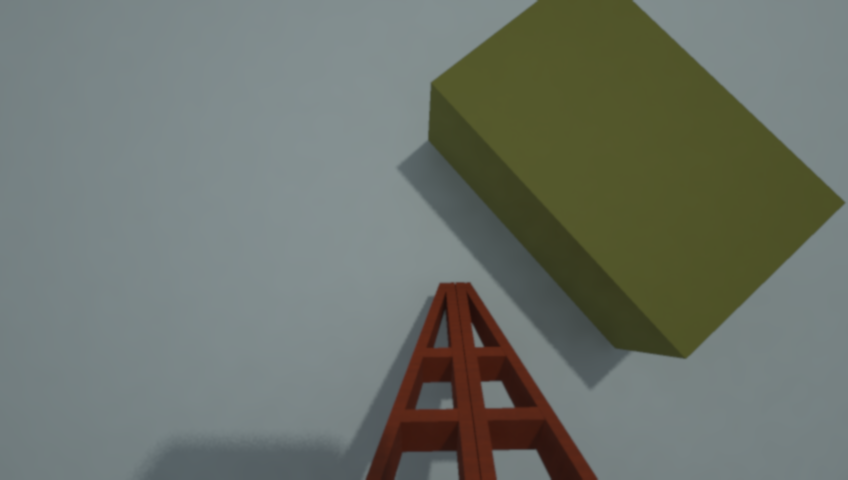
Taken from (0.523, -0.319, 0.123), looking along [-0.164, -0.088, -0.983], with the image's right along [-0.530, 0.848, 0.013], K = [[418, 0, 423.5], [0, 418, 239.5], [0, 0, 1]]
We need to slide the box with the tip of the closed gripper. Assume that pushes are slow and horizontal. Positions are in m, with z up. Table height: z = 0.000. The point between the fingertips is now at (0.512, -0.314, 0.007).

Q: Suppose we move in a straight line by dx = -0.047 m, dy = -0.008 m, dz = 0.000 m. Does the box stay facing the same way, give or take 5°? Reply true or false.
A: false

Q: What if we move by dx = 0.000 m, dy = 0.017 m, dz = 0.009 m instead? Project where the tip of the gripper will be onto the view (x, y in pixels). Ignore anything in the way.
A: (514, 324)
